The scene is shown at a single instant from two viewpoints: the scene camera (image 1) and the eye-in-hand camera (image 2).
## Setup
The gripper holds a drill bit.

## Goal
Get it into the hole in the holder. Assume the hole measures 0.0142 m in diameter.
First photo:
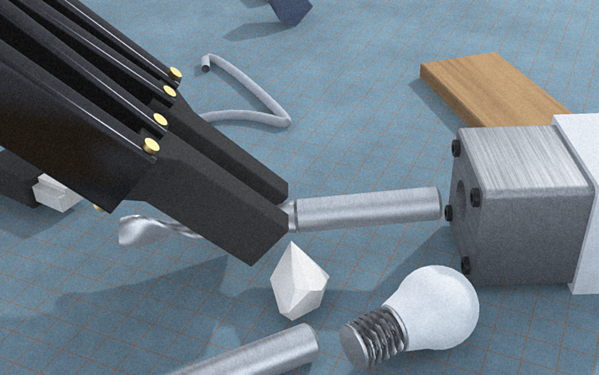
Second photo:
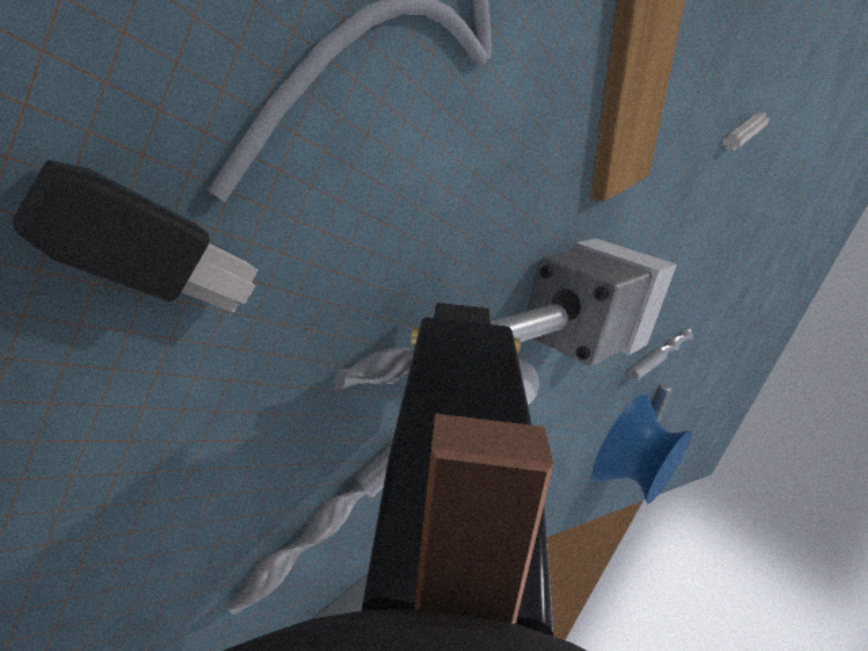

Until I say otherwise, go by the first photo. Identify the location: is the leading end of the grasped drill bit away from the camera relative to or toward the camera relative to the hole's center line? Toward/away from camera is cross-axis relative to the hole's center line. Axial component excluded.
toward

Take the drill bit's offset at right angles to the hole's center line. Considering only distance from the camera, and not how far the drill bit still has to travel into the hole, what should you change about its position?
Move it farther from the camera

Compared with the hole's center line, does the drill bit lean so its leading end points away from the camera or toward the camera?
toward

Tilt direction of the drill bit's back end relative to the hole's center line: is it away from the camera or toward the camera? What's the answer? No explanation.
away

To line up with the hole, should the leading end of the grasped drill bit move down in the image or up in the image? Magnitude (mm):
up, 0.2 mm

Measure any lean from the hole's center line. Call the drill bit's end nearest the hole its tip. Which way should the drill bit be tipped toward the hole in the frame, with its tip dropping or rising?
dropping

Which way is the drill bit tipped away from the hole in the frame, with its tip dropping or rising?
rising
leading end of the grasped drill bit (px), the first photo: [440, 202]
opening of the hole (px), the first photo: [461, 201]
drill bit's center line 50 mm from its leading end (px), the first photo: [285, 217]
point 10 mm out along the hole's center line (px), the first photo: [430, 202]
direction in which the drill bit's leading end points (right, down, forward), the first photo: [0.99, -0.09, -0.04]
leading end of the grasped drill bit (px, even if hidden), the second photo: [558, 316]
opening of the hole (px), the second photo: [565, 304]
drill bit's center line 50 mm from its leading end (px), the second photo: [472, 341]
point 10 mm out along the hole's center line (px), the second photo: [552, 309]
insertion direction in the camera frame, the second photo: [0.74, -0.22, 0.63]
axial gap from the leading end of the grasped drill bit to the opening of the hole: 7.6 mm
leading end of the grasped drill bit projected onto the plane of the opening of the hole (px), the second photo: [568, 312]
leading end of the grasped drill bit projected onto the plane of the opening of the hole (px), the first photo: [463, 202]

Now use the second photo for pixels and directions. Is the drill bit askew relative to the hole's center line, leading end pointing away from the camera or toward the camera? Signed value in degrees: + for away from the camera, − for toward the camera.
-3.1
